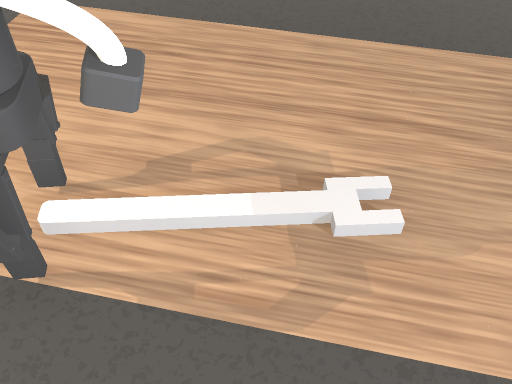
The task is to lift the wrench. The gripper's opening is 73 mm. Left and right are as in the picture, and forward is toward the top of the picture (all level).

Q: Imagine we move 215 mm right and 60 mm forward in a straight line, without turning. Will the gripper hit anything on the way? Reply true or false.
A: true
